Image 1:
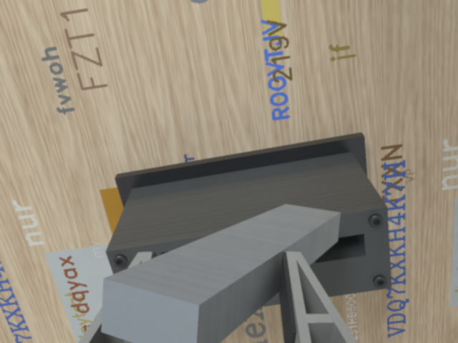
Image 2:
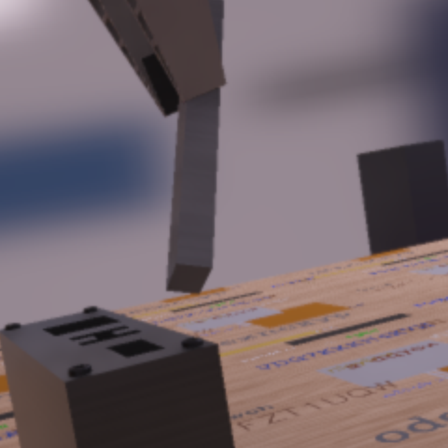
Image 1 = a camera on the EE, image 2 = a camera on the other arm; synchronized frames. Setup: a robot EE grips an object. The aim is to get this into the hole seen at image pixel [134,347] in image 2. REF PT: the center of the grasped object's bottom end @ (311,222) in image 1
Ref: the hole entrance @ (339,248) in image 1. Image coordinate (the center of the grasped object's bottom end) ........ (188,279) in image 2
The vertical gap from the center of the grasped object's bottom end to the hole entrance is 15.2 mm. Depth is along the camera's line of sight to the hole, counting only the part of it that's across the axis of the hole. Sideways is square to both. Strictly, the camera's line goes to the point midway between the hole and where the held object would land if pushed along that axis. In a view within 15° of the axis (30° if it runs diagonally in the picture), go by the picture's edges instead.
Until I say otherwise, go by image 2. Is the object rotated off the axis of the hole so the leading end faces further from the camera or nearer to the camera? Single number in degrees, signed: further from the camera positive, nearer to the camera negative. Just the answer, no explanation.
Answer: -30
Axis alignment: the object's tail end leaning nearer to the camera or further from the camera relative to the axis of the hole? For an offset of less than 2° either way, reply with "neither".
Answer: further
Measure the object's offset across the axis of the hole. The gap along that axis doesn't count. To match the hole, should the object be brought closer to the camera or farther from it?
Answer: Closer
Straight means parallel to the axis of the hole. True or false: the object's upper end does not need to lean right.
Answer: true
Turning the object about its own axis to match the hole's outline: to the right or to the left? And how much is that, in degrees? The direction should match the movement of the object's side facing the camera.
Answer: 10° right
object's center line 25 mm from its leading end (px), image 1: (290,234)
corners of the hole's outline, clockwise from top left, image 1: (312,241), (364,233), (365,255), (315,263)
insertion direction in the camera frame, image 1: [0.00, -0.40, 0.92]
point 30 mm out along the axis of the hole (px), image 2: (117,248)
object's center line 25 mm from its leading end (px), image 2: (192,211)
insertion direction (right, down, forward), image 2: [0.16, 0.98, 0.11]
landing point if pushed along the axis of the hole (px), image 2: (196,325)
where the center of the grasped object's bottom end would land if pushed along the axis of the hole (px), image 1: (305,204)
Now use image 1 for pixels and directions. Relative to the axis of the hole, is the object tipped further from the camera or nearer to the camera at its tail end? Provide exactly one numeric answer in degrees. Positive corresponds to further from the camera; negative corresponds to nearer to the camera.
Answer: -27
